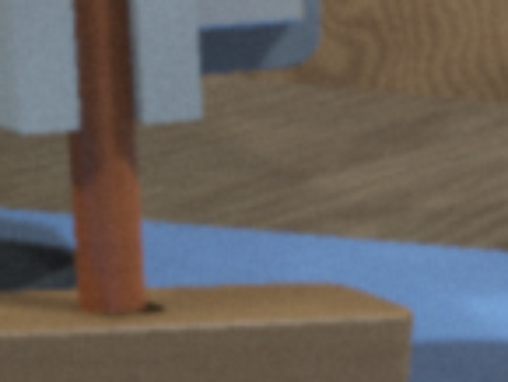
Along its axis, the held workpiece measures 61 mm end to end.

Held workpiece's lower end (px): [112, 305]
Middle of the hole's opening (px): [131, 306]
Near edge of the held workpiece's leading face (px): [111, 312]
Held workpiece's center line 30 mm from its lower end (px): [94, 10]
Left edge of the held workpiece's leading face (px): [78, 307]
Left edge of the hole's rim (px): [96, 304]
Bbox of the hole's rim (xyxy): [96, 299, 165, 314]
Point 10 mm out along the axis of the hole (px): [137, 210]
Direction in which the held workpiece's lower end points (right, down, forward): [0.07, 0.99, 0.14]
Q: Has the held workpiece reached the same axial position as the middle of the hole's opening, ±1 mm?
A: Yes
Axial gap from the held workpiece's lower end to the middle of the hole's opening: 0.5 mm
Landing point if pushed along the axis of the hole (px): [112, 310]
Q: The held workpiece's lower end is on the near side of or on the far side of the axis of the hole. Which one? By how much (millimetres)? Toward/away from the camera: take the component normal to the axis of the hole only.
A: Near side, 2.6 mm
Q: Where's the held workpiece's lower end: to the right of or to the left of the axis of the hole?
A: Left
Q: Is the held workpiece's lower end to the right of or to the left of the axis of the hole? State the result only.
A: Left
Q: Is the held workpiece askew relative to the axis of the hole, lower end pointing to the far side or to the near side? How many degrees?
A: Near side, 1°
